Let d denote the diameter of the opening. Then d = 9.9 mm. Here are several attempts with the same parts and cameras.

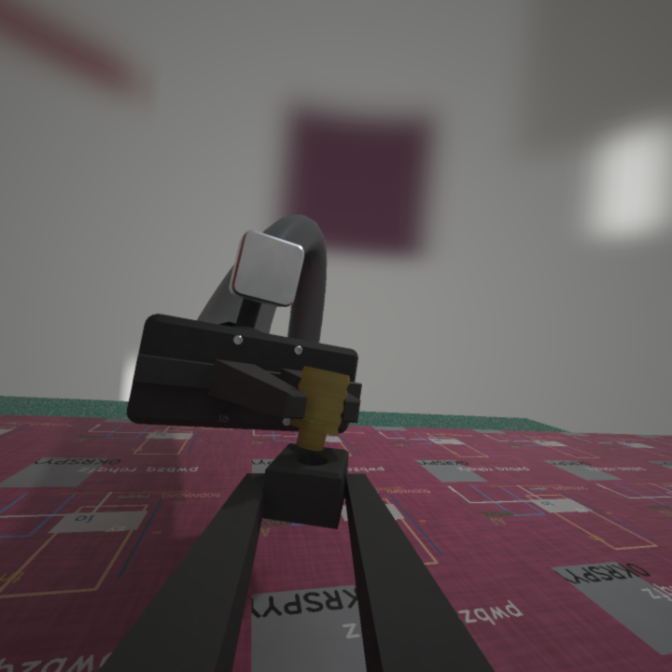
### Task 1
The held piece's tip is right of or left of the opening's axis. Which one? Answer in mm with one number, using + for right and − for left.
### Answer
-1.4
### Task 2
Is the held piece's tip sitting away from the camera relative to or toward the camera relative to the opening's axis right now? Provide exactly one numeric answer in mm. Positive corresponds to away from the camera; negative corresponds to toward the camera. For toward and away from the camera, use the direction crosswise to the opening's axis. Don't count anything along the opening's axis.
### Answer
+3.3
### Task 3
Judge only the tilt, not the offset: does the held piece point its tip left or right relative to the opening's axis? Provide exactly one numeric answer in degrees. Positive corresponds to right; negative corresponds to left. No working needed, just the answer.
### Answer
-9
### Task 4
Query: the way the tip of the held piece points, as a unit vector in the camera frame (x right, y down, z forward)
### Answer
[-0.22, 0.96, -0.15]

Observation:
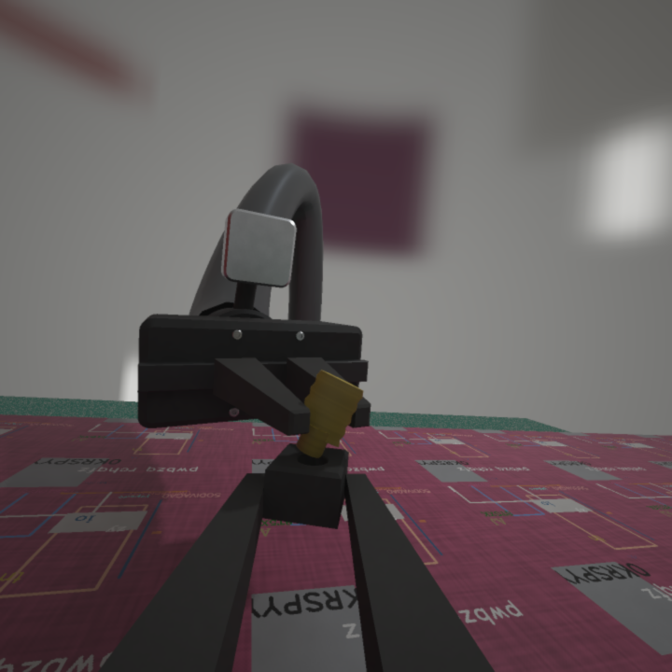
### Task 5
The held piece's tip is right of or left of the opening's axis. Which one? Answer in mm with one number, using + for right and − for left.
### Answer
-1.7
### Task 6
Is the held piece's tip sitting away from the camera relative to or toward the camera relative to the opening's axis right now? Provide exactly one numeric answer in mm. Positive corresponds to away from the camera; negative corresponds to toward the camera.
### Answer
+3.3
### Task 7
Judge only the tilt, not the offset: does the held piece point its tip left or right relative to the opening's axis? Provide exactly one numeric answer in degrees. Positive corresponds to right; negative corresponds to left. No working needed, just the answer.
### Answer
-22
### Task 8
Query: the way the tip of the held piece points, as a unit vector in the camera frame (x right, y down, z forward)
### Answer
[-0.43, 0.90, -0.04]

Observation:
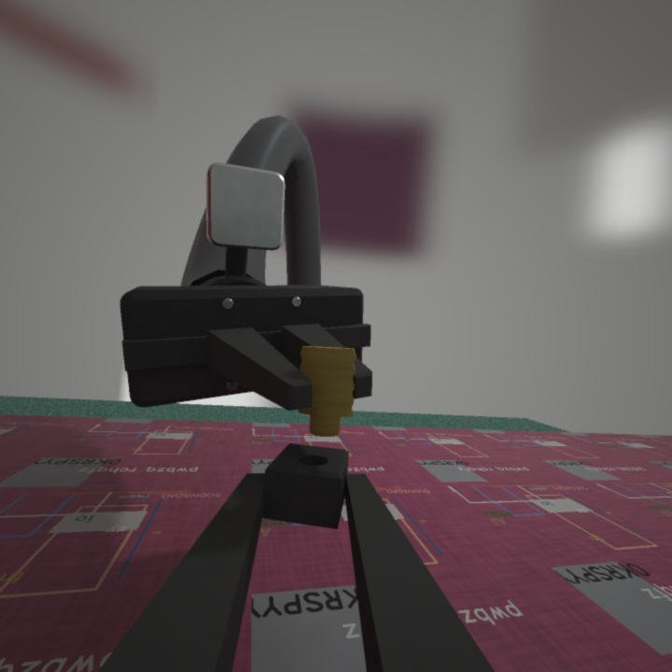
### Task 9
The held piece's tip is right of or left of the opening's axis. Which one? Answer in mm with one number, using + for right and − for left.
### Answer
+3.2
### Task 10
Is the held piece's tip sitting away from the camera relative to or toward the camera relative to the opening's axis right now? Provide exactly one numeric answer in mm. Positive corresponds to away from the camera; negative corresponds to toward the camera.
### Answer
-6.6
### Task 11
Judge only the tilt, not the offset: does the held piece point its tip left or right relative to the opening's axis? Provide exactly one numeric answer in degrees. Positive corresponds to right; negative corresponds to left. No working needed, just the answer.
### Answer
+2
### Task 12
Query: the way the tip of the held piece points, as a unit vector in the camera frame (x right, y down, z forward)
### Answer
[-0.04, 1.00, 0.01]

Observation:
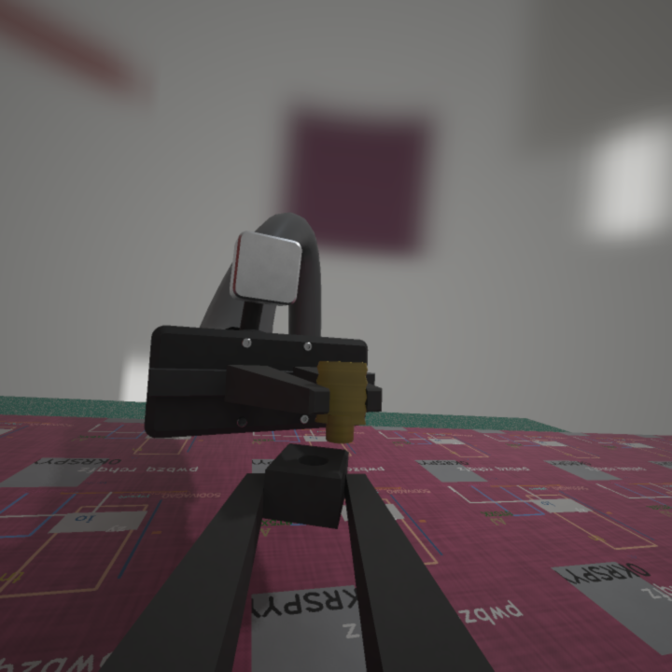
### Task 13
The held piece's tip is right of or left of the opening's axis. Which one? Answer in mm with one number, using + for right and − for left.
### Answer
+8.5
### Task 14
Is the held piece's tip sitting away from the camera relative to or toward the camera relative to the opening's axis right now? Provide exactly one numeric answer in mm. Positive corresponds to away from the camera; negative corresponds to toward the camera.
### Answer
+2.5
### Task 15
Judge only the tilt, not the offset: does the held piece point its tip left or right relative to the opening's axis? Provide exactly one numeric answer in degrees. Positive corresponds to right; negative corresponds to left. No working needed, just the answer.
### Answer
+2
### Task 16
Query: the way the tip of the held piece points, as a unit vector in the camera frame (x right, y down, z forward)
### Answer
[-0.04, 1.00, -0.07]

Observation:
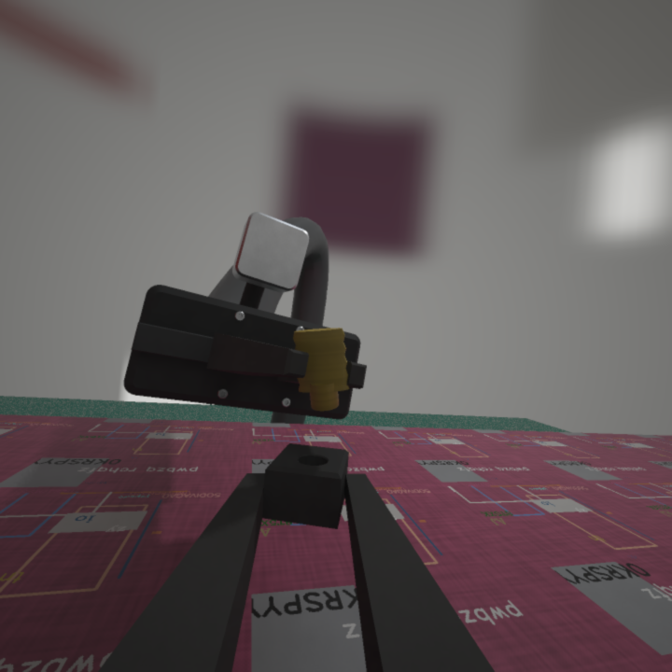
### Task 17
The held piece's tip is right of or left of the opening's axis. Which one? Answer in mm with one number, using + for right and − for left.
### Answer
+2.9
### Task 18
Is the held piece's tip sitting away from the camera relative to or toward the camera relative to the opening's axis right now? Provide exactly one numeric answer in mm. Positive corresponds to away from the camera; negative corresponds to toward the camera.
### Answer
+3.8
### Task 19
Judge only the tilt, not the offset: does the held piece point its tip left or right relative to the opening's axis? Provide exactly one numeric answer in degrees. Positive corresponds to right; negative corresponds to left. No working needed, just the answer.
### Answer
+9
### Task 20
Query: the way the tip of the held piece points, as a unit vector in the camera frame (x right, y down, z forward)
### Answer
[0.08, 0.99, 0.14]

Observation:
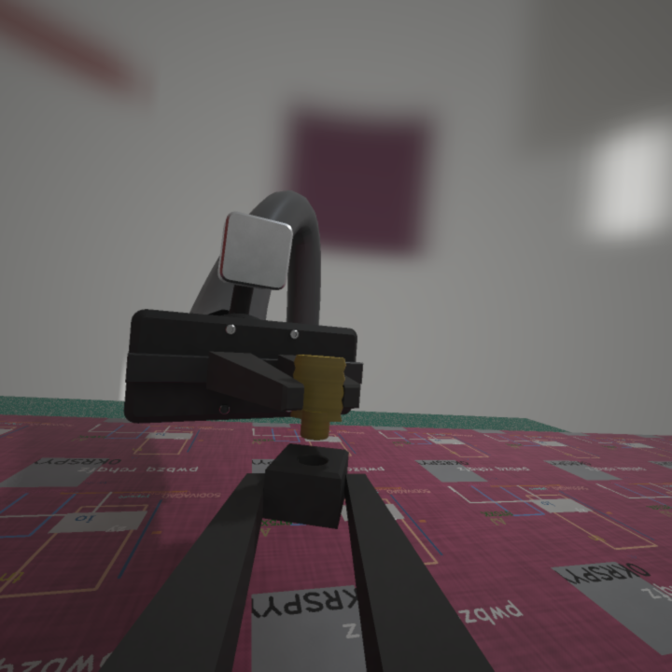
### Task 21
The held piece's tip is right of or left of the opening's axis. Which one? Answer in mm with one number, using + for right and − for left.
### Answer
0.0
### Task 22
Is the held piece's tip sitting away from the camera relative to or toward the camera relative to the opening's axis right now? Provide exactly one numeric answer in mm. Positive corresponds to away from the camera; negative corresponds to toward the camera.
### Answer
0.0
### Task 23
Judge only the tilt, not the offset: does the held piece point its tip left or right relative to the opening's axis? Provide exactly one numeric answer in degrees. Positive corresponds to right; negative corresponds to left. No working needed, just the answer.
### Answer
0
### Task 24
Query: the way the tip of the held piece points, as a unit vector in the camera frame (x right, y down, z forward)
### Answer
[-0.07, 1.00, -0.02]

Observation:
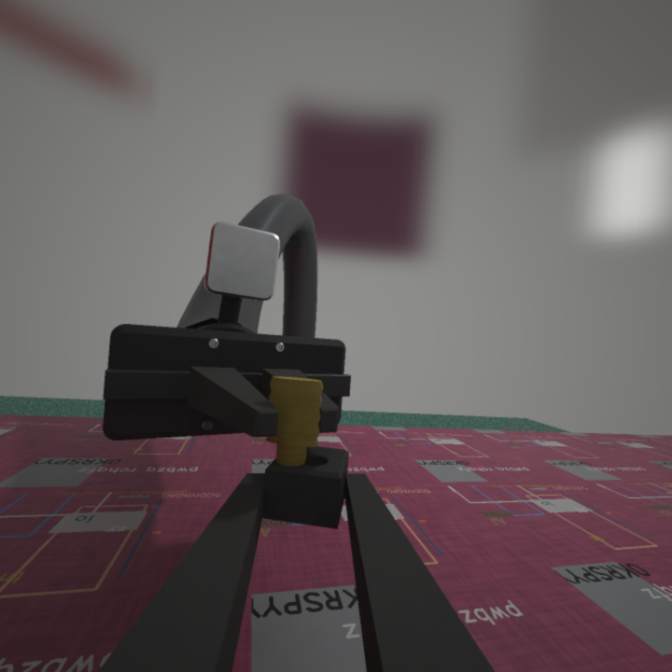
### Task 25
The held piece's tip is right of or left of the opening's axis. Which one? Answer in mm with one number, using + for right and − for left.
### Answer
-7.1
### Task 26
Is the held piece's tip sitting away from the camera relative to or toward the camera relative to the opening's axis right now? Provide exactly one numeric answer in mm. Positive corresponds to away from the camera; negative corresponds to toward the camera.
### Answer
-2.5
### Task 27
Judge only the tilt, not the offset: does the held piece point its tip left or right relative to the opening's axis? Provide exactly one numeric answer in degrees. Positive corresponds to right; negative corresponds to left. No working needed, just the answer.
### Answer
0
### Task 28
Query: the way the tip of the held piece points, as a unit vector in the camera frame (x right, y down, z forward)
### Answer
[-0.07, 1.00, -0.02]

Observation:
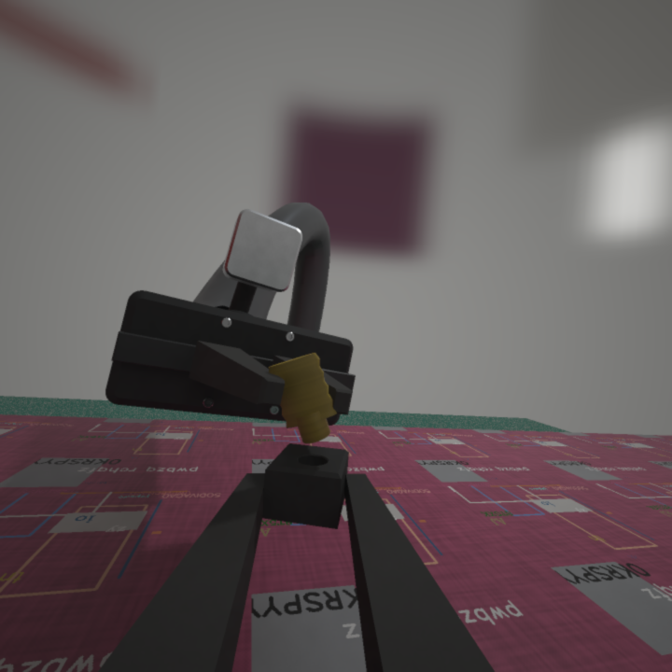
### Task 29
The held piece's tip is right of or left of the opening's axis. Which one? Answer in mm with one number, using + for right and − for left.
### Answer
+0.8
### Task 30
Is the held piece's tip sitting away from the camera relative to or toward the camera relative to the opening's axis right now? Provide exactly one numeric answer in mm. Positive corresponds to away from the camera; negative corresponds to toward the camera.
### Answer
-2.2
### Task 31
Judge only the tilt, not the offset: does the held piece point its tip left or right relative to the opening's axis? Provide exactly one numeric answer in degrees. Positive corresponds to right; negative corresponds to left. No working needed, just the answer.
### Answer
+22
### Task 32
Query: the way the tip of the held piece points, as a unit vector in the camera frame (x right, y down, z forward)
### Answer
[0.30, 0.95, 0.03]
